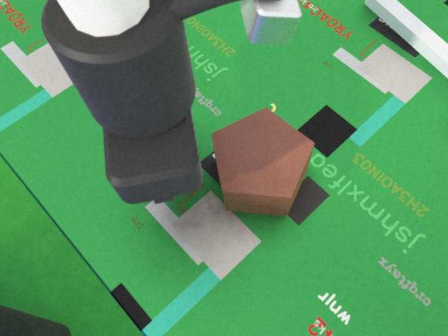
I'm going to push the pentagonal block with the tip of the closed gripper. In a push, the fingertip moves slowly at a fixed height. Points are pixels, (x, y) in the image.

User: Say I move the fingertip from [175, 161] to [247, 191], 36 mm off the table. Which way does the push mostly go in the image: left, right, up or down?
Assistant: right

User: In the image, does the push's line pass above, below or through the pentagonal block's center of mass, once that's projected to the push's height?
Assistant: Below it

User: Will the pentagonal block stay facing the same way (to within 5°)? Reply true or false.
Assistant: false
